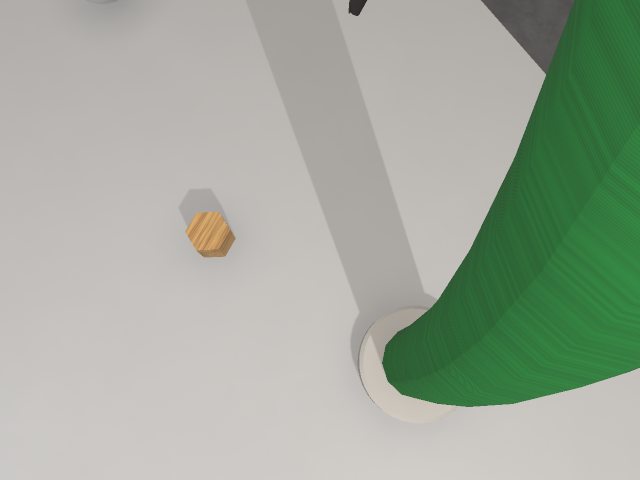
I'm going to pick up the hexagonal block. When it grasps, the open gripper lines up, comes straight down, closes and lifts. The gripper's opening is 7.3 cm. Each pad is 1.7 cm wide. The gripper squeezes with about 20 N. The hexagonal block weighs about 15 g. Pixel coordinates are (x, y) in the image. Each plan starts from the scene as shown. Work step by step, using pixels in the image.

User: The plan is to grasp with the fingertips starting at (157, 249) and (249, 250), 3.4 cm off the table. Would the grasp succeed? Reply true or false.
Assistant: Way in: clear.
Between the pads: nothing. They close 0.6 cm short of it.
Answer: false

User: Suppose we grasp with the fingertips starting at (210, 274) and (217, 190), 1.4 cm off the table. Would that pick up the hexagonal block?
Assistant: Way in: clear.
The fingers overlap it by 1.4 cm from their tips.
Width at the pads: 3.1 cm
Once gripped, the pads press on it head-on.
Weight: about 15 g
Center of mass: (211, 235), 0.2 cm horizontally from the middle of where it's gripped
The pads can hold that.
Answer: Yes.

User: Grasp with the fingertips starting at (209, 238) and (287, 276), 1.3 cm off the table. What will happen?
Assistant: Way in: a finger hits the hexagonal block at (200, 242).
Answer: A finger hits the hexagonal block on the way in.
